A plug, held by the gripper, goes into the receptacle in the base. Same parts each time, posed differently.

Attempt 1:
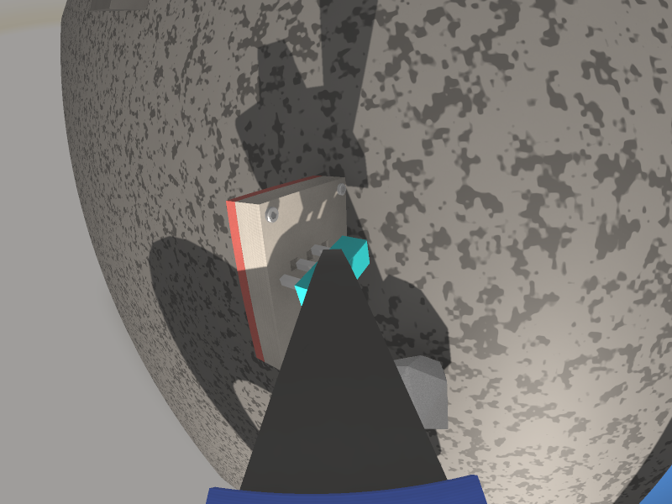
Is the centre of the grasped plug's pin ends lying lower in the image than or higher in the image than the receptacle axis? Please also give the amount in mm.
Lower, 5.1 mm
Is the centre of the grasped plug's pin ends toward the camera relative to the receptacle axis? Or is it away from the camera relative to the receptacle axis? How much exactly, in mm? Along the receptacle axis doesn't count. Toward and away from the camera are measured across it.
Toward, 8.5 mm
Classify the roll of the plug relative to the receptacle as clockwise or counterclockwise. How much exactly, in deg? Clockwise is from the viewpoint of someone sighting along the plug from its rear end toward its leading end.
Counterclockwise, 14°
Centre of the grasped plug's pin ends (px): (299, 263)
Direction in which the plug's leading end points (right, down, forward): [-0.84, -0.19, 0.51]
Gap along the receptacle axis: 0.6 mm

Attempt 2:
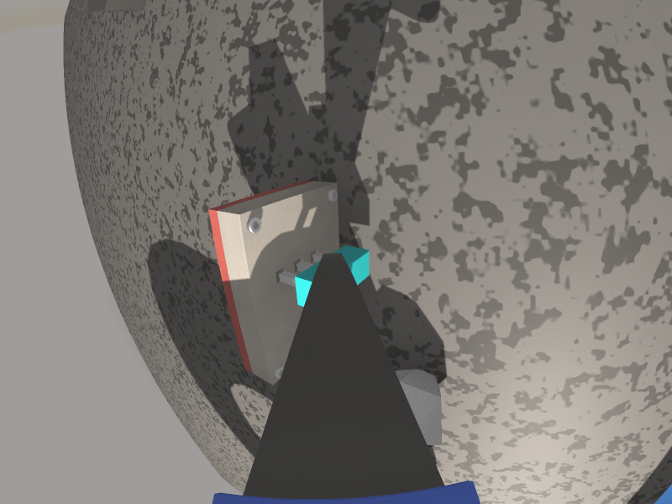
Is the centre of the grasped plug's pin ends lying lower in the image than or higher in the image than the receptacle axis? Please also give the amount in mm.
0.0 mm
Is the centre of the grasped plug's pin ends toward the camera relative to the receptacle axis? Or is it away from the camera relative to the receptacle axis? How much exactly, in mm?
0.0 mm
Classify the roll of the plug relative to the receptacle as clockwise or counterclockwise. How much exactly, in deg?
0°
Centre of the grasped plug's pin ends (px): (299, 265)
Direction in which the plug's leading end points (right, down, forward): [-0.83, -0.20, 0.53]
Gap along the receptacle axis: 0.4 mm

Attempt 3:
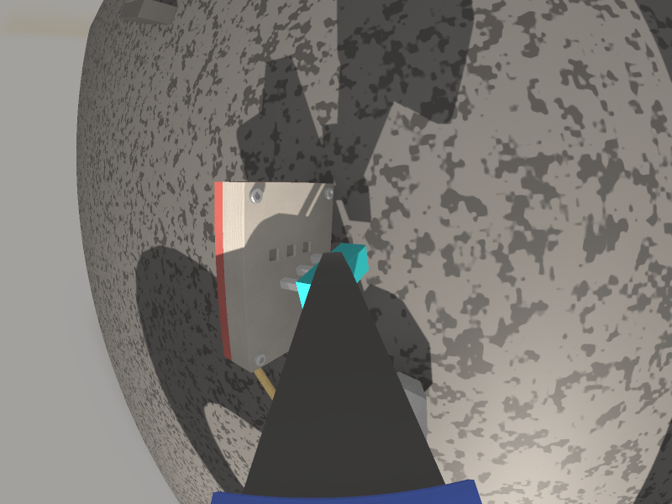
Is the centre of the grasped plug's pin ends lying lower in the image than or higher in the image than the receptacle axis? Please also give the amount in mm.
Lower, 7.6 mm
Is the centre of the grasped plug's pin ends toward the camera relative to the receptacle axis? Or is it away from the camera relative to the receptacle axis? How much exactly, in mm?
Toward, 0.6 mm
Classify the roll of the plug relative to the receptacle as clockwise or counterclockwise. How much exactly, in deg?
Counterclockwise, 16°
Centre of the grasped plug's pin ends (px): (298, 269)
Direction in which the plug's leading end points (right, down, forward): [-0.86, -0.10, 0.51]
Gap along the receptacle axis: 7.4 mm

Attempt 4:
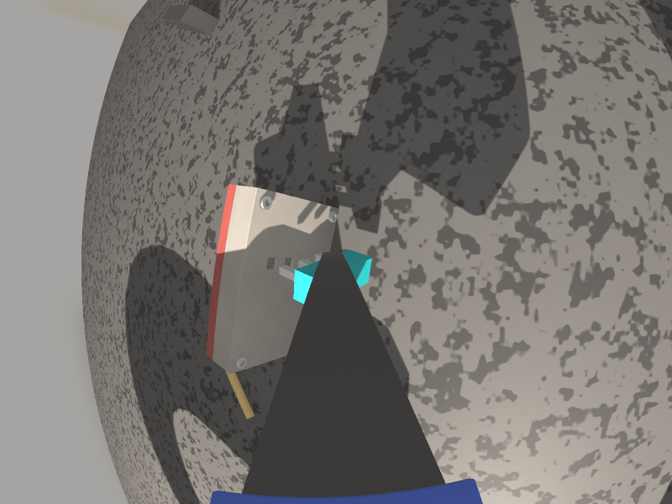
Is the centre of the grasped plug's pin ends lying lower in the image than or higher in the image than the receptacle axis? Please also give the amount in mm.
Higher, 2.2 mm
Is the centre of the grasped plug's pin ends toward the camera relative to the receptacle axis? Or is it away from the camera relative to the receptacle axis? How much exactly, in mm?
Toward, 4.5 mm
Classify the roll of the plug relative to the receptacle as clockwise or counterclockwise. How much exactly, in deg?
Counterclockwise, 15°
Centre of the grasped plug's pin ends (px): (301, 262)
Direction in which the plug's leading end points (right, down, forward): [-0.79, -0.29, 0.54]
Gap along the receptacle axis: 10.7 mm

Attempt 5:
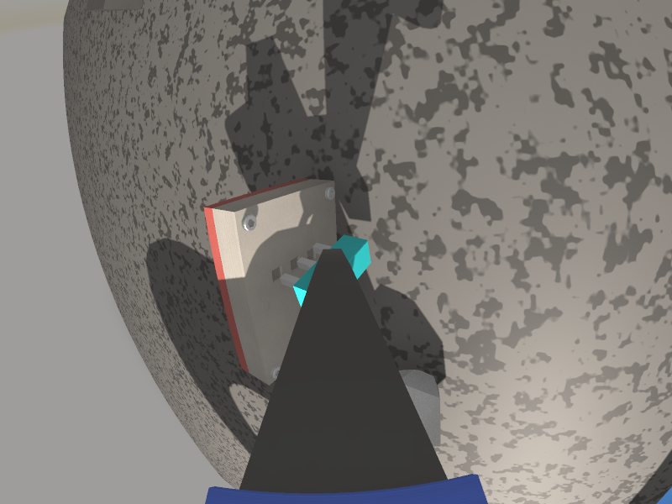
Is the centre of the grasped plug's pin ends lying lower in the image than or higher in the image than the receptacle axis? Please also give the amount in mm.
Higher, 1.4 mm
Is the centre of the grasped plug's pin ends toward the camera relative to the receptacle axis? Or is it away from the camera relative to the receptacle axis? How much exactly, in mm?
Away, 2.1 mm
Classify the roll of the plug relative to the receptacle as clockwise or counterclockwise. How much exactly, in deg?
Counterclockwise, 16°
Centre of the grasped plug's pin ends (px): (300, 262)
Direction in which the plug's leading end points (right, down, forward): [-0.81, -0.22, 0.54]
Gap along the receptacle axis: 0.6 mm

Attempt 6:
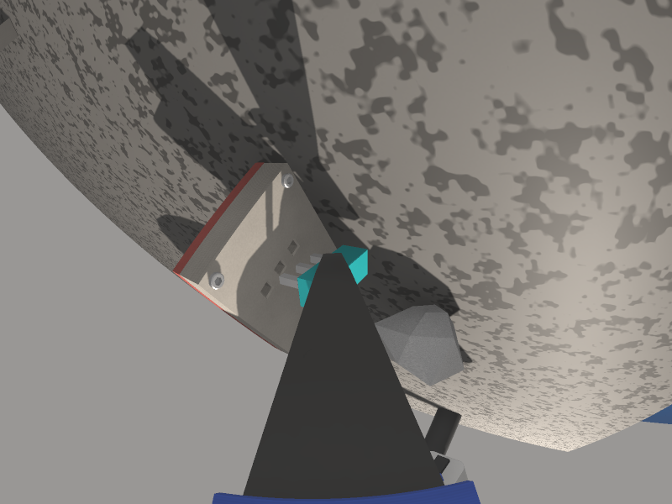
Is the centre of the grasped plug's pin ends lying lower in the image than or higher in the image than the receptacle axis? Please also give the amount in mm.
Higher, 2.5 mm
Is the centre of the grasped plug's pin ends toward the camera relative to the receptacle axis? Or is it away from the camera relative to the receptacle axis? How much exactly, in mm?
Away, 5.5 mm
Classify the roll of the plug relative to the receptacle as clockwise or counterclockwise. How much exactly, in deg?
Clockwise, 33°
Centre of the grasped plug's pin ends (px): (298, 267)
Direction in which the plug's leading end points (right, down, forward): [-0.87, -0.16, 0.47]
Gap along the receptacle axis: 5.2 mm

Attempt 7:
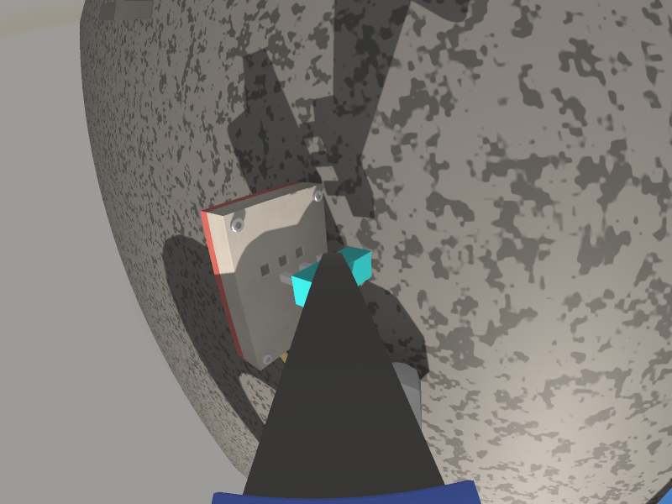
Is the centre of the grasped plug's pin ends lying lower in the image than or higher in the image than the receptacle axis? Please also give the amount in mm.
Higher, 0.2 mm
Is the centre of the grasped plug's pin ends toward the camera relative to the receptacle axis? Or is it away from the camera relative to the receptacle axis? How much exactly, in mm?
Toward, 2.3 mm
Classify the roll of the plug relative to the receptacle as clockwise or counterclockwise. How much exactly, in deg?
Clockwise, 1°
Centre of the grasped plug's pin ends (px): (302, 266)
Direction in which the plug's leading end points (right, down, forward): [-0.77, -0.18, 0.61]
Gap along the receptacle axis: 14.7 mm
